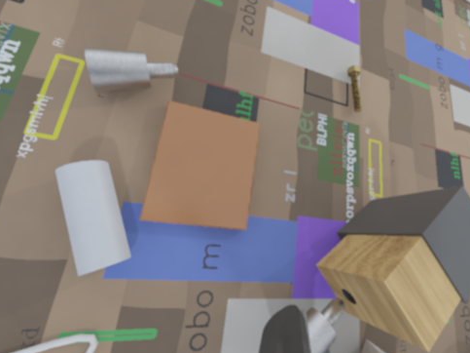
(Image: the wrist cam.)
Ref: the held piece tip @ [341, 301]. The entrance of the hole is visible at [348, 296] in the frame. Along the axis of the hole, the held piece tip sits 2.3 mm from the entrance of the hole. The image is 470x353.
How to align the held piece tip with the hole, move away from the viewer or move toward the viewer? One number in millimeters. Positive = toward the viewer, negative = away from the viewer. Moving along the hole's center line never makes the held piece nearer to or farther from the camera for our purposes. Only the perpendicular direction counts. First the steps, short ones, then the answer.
Tip at [341, 301], hole at [348, 296]
Gap along the axis ≈ 2.3 mm
Pushed straight in, it lands at [344, 298]
Its miss has a component of 3.9 px away from the viewer
Scale that way ≈ 0.73 px/mm
Offset = 3.9 / 0.73 = 5.3 mm
So: +5.3
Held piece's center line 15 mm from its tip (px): [319, 327]
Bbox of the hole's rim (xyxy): [342, 289, 355, 303]
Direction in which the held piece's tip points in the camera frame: [0.75, -0.49, 0.45]
